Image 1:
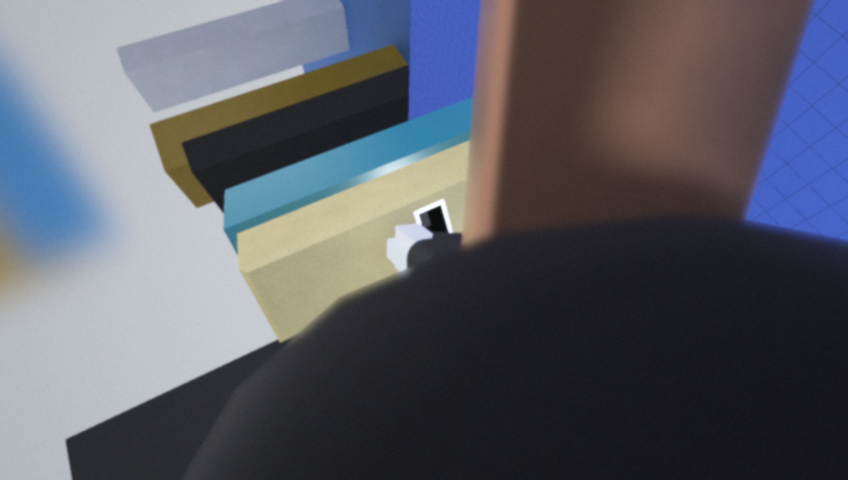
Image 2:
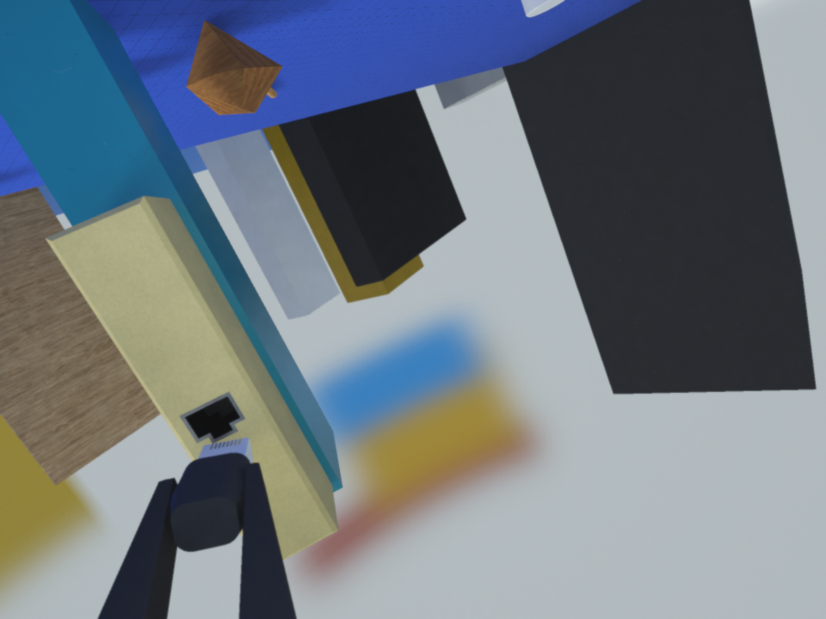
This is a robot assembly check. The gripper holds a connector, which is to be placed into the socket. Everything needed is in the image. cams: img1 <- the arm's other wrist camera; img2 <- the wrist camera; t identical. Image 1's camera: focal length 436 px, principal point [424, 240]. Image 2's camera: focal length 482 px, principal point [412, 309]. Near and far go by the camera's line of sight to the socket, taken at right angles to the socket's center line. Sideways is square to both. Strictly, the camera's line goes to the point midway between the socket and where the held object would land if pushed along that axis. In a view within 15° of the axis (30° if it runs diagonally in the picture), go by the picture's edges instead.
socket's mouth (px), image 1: [435, 228]
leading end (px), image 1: [406, 244]
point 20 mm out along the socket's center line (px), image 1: [469, 254]
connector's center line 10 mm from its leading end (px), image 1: [421, 258]
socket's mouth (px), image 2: [213, 417]
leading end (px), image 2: [229, 452]
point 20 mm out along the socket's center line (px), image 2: [198, 452]
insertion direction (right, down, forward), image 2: [-0.23, -0.19, 0.95]
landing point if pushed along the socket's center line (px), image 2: [230, 447]
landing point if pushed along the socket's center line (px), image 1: [402, 241]

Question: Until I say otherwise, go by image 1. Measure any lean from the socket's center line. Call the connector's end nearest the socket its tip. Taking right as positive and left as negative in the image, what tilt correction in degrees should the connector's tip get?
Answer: 2°

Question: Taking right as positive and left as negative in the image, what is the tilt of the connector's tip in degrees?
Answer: -2°

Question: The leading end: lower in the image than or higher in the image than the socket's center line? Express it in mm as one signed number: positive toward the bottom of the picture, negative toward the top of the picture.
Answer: +2.5

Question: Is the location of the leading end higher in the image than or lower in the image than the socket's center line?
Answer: lower

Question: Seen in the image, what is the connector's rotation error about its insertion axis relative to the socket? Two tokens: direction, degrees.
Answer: clockwise 19

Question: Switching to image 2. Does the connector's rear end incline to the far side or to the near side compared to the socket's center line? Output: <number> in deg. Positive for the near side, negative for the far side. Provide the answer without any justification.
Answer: +2

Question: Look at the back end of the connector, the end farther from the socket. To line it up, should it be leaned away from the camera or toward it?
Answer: Away
